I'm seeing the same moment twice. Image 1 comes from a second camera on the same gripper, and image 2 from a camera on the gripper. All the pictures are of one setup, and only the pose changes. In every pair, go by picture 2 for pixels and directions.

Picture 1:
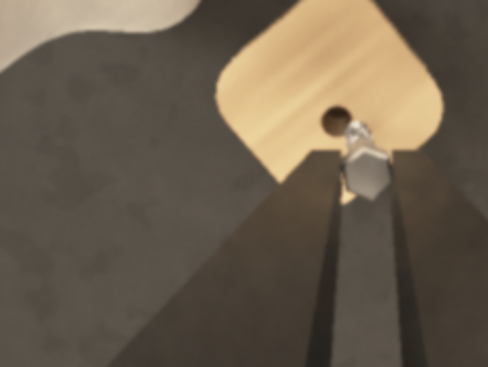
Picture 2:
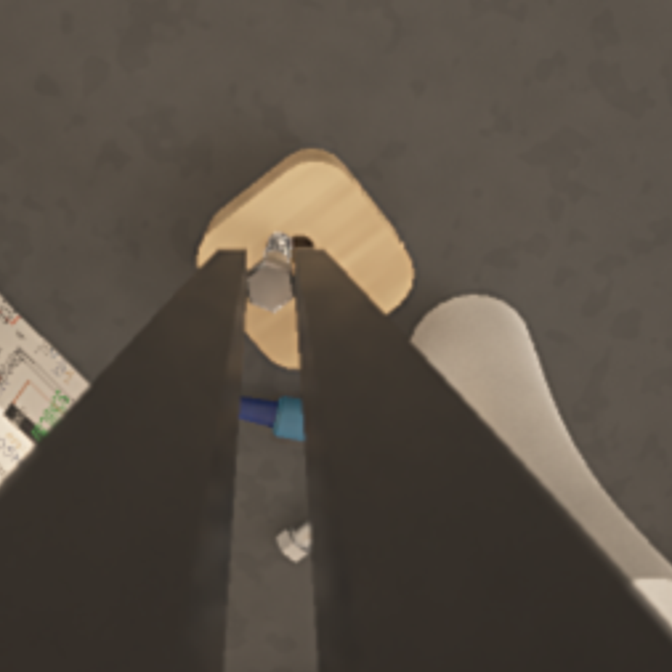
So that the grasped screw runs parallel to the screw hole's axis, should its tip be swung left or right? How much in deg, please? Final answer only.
Left, 3 degrees

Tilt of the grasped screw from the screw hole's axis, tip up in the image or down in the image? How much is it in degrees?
0 degrees

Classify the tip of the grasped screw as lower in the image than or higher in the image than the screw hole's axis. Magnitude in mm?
Higher, 1.8 mm

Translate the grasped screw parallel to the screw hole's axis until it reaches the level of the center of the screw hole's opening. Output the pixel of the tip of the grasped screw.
[279, 241]

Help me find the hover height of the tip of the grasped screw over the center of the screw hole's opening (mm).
2.2 mm

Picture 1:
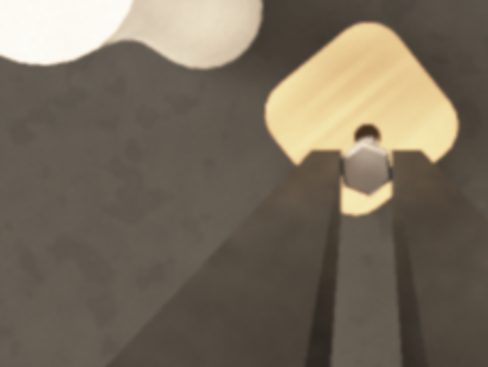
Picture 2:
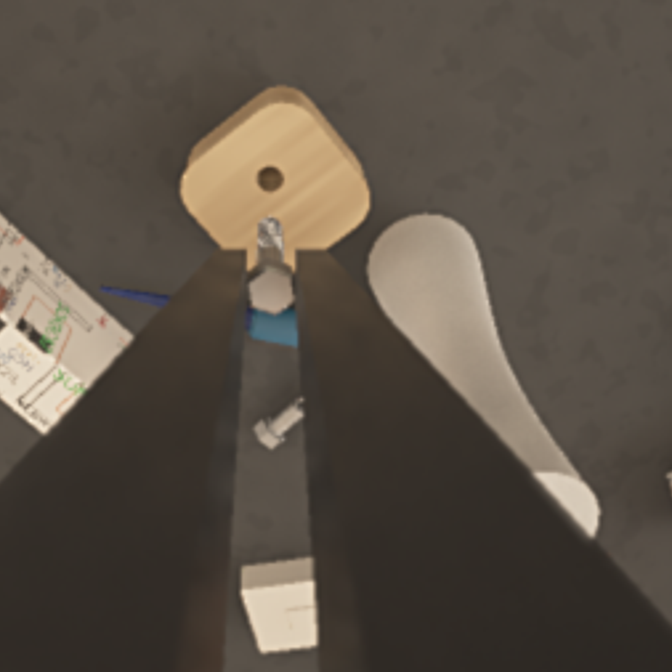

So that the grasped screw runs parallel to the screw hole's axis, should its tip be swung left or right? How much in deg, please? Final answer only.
0 degrees

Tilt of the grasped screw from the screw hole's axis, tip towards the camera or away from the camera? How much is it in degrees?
0 degrees

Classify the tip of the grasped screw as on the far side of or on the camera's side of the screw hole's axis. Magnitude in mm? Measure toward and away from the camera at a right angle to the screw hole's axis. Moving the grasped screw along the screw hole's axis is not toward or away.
Far side, 0.5 mm

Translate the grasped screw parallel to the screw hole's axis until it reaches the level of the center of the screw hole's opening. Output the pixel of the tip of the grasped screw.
[270, 181]

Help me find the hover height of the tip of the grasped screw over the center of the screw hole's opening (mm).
29.0 mm

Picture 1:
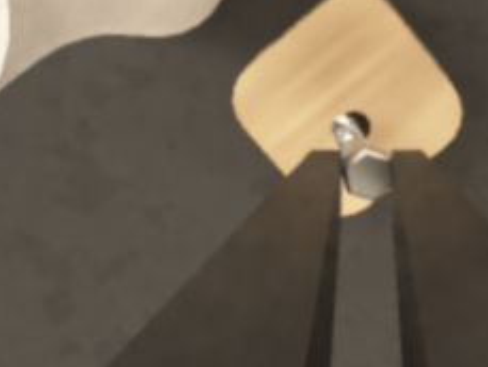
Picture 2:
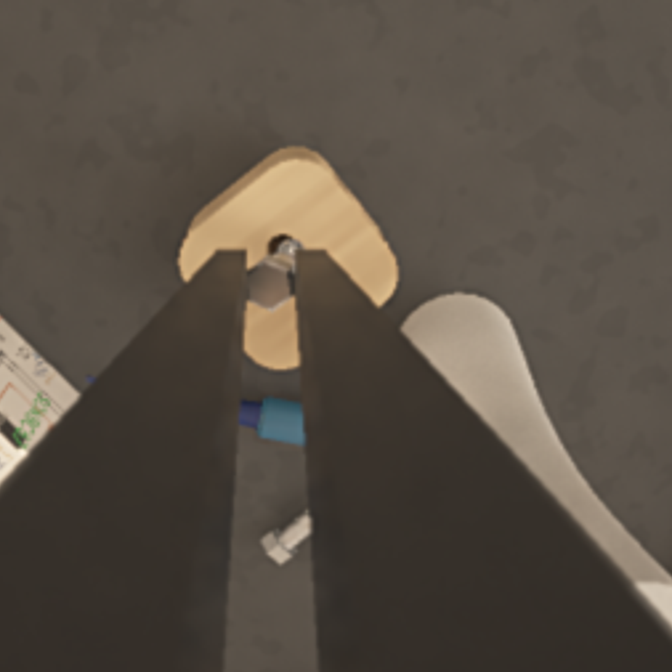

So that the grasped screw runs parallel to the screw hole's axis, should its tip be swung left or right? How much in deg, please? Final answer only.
Left, 10 degrees

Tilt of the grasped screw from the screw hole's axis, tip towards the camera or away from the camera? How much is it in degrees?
Away, 4 degrees

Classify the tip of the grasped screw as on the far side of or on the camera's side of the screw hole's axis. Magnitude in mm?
Far side, 0.2 mm

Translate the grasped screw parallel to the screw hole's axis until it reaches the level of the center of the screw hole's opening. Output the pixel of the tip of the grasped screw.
[293, 249]

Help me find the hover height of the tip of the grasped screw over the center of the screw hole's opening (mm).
0.6 mm

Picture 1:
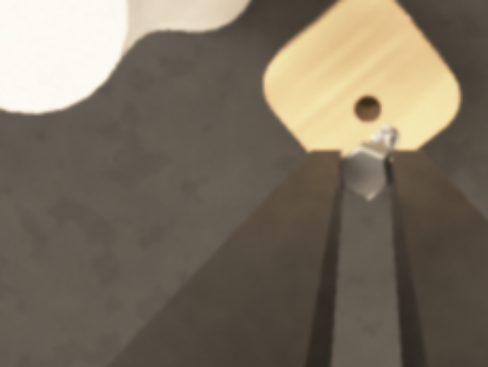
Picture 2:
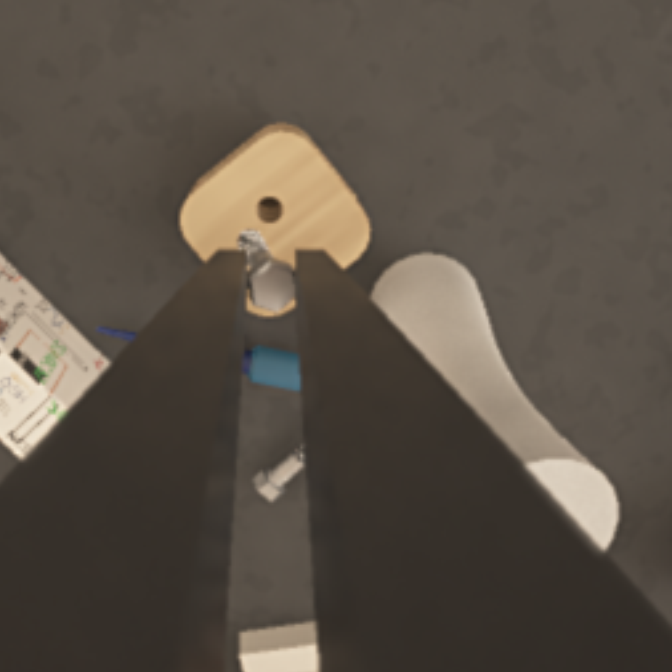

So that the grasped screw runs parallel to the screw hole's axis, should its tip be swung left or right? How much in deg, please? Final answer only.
Right, 9 degrees

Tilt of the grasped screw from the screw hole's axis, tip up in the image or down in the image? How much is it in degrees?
Up, 2 degrees

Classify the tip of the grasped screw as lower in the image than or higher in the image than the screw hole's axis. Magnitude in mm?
Lower, 0.3 mm

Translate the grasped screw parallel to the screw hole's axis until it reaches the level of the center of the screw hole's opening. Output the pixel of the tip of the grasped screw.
[252, 211]

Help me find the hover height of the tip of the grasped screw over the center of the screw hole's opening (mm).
27.2 mm
